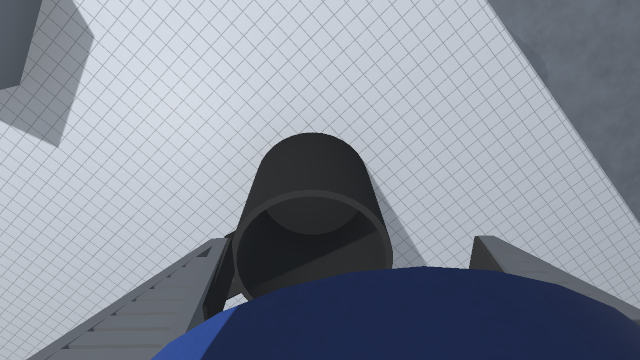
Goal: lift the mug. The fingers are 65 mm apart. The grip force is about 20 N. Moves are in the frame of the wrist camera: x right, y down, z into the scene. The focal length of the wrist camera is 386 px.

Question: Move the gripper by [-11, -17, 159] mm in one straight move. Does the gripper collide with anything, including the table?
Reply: Yes.
